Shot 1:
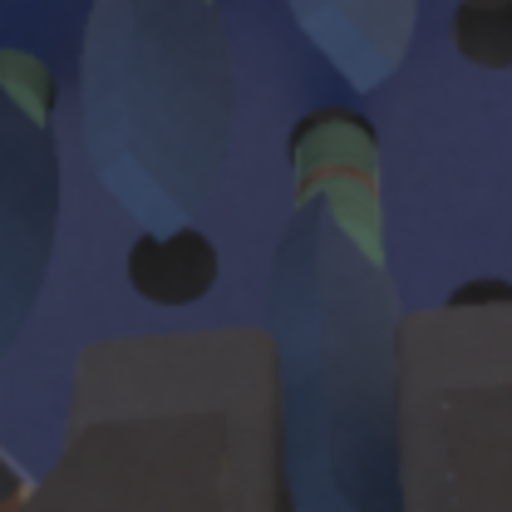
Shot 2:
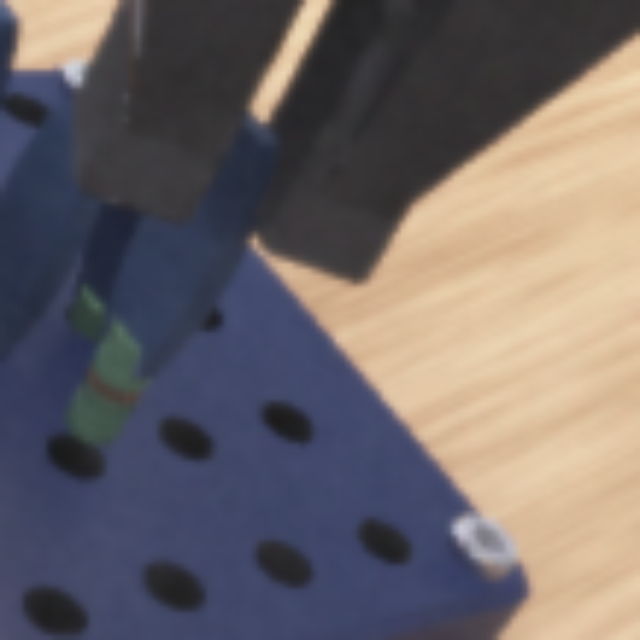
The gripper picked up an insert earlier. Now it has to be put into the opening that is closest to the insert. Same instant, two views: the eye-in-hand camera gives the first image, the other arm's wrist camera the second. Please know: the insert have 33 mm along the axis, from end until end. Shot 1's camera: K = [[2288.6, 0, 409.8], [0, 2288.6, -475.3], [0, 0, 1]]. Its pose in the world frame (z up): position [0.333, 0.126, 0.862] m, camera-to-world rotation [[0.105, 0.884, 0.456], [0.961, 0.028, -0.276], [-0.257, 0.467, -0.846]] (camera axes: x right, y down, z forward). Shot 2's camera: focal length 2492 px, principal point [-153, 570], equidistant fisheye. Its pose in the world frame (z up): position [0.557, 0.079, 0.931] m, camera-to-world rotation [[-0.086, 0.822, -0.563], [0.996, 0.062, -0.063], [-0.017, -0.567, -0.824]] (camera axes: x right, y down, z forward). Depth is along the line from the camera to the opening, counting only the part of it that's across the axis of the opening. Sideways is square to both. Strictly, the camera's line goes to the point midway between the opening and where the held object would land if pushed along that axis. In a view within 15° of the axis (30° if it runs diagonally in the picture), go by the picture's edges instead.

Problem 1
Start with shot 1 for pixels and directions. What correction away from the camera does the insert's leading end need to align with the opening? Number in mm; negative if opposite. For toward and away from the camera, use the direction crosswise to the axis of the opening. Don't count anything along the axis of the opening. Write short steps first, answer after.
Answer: Shot 1: tip at [335, 156], opening at [333, 147]
Shot 2: tip at [91, 426], opening at [76, 456]
Let g be the gap along the axis, d the offset away from shot 1's camera, and s the offset to the right in shot 1
s ≈ 0.1 mm
In shot 1 it looks 0.5 mm out along the axis: 0.5 g + 0.87 d = 0.5
In shot 2 it looks 2.9 mm out along the axis: 0.8 g - 0.58 d + 0.16 s = 2.9
Solving: g = 2.8 mm, d = -1.1 mm
Answer: 1.1
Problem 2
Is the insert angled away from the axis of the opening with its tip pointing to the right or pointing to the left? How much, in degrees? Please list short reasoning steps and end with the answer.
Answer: Tip at [335, 156]
30 mm back along its center line: [345, 489]
If it were straight, that would be at [345, 489]
The difference has a component of 0.0 px to the left
At about 21.36 px/mm, that's 0.0 / 21.36 = 0.0 mm
Its rear end leans asin(0.0 / 30) = 0° that way
Answer: 0°
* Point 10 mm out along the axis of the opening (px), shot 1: [335, 238]
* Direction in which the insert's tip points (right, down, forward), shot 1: [-0.05, -0.25, 0.97]
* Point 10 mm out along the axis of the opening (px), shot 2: [122, 371]
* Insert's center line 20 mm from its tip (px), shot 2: [186, 248]
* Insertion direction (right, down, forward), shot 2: [-0.32, 0.68, 0.66]
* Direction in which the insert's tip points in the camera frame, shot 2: [-0.32, 0.68, 0.66]
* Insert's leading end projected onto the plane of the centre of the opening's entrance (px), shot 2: [78, 449]
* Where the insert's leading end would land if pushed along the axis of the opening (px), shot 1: [335, 132]
